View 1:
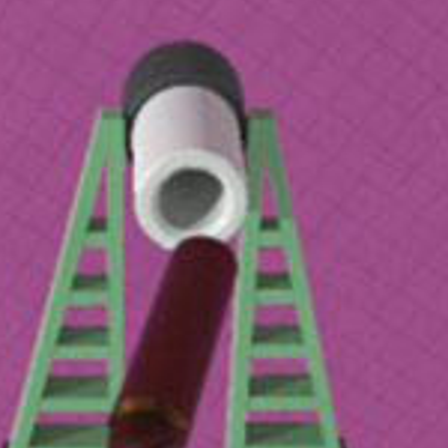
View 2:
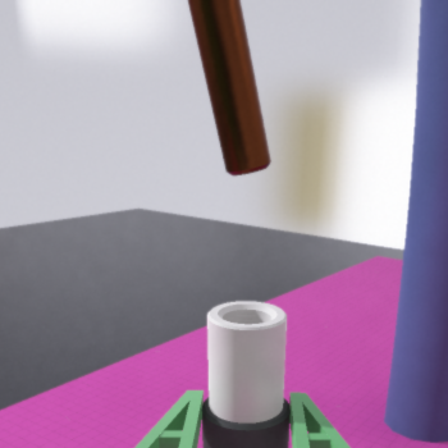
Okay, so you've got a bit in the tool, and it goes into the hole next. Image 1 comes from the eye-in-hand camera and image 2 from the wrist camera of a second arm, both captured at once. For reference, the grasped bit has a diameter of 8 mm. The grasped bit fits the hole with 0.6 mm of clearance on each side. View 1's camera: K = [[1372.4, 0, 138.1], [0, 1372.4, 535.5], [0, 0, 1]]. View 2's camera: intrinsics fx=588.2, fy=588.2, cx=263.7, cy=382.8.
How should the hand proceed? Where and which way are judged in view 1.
Swing the bit's back end 13.0° right, pivoting on its leading end. Move the bit 1 mm left and 6 mm away from the camera. Then slide it straight in.
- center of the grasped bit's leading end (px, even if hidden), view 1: (204, 262)
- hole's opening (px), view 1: (192, 203)
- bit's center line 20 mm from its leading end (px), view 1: (171, 362)
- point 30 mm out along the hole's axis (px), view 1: (205, 335)
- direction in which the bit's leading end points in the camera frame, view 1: [0.21, -0.66, 0.73]
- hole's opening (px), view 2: (247, 313)
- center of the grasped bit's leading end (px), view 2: (249, 171)
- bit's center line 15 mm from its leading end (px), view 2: (229, 75)
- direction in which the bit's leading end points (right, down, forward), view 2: [0.20, 0.87, 0.44]
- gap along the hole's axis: 24 mm
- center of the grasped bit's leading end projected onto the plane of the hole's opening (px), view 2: (248, 303)
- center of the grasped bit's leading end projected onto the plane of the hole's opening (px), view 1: (194, 162)
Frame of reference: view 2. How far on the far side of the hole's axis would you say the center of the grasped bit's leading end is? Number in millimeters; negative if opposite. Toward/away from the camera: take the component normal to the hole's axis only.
6
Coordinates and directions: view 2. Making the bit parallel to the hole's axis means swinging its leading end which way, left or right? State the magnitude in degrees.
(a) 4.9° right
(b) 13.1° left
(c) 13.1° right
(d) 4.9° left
b
